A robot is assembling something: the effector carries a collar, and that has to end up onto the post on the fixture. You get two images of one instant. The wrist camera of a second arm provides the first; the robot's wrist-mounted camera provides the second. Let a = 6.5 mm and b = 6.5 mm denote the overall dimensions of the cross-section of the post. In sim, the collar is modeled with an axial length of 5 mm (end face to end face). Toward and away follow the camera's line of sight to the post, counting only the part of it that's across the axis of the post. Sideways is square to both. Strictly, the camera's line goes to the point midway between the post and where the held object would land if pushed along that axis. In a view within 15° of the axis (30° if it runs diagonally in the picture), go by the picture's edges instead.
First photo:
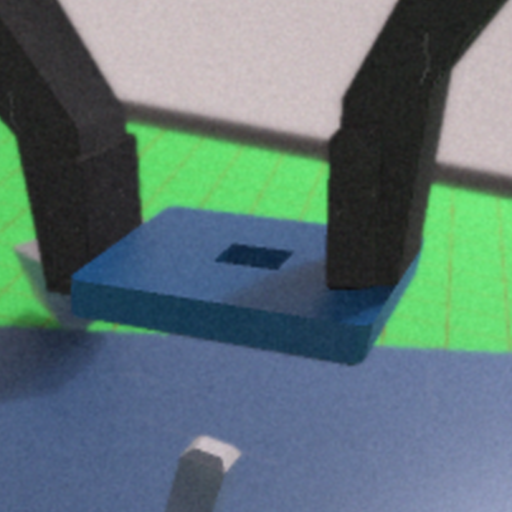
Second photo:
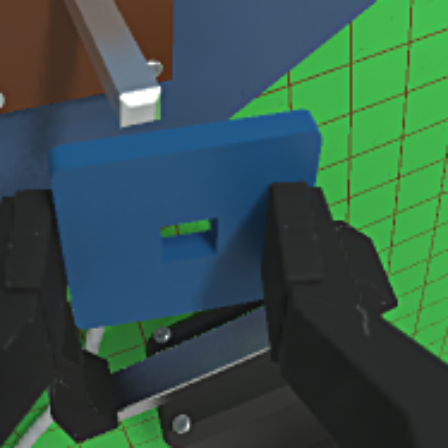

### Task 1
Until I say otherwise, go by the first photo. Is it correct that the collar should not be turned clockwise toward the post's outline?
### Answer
No

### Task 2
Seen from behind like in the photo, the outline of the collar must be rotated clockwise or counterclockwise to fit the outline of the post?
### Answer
clockwise

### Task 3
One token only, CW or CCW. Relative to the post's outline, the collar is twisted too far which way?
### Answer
CCW

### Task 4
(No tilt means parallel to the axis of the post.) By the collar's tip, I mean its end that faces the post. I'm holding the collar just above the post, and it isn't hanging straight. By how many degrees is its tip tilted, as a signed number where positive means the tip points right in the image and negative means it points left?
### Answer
8°

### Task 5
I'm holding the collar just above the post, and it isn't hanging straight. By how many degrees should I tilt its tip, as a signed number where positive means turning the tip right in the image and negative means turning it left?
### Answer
-8°

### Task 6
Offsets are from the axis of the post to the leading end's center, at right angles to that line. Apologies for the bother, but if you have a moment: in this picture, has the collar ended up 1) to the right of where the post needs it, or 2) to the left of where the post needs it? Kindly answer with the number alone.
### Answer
2

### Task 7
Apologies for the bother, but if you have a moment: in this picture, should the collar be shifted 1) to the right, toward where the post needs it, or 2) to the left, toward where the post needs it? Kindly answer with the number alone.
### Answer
1
